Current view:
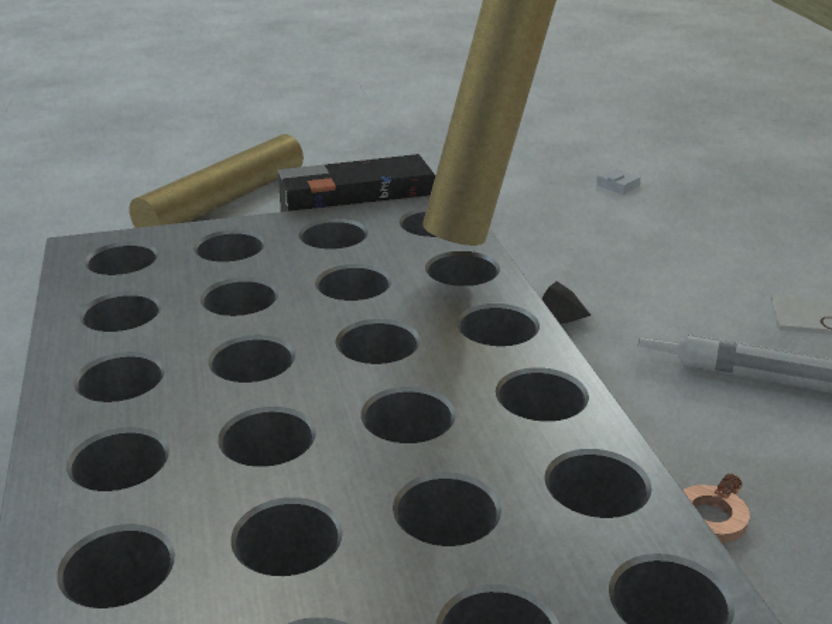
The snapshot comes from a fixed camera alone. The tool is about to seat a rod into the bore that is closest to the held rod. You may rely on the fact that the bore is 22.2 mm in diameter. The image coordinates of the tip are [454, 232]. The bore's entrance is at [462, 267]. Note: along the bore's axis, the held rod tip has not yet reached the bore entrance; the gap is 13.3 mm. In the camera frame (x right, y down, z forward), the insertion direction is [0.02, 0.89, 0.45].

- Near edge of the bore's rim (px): [462, 284]
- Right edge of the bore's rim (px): [496, 268]
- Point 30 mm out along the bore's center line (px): [464, 182]
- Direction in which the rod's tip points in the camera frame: [-0.23, 0.91, 0.34]
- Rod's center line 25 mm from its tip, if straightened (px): [455, 158]
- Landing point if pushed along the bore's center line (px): [453, 268]
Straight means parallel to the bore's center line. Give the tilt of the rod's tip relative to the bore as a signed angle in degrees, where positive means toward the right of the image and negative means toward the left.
-14.1°
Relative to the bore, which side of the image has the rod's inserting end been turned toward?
Left
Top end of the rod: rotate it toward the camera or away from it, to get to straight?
Toward
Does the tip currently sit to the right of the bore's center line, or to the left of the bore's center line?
Left
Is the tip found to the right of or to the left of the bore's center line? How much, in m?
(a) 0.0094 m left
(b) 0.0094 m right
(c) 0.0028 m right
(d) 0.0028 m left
d
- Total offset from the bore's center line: 0.0029 m
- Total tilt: 16.0 degrees
